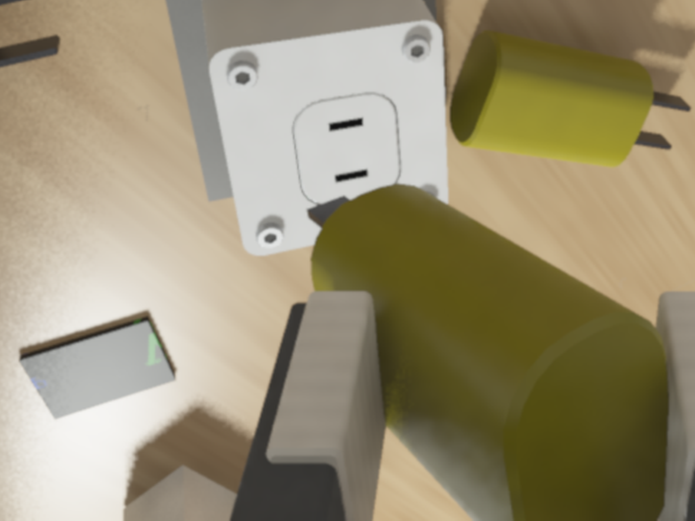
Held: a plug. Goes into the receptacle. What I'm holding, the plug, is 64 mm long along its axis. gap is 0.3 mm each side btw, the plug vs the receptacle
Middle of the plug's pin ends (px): [332, 242]
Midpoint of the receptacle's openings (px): [348, 150]
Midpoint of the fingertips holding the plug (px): [515, 359]
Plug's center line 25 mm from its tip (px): [409, 304]
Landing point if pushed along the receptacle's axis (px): [297, 109]
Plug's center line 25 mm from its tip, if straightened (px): [364, 360]
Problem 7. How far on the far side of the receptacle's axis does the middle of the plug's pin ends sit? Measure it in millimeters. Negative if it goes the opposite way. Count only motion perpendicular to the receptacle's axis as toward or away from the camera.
-13
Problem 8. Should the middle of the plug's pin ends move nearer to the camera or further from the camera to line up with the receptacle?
Further
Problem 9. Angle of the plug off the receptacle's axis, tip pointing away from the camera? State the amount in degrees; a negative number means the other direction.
13
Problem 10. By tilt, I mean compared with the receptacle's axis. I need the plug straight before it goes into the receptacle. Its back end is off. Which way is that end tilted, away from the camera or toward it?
Toward the camera.
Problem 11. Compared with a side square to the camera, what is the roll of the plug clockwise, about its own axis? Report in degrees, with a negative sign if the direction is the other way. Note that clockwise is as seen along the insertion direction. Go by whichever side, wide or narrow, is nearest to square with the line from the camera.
34
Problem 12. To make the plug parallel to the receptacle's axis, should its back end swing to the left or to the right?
Left
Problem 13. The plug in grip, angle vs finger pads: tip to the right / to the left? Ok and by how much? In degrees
35 degrees left
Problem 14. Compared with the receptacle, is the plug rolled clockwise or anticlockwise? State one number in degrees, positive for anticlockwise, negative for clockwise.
1
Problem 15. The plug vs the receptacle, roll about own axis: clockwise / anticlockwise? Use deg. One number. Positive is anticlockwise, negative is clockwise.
1
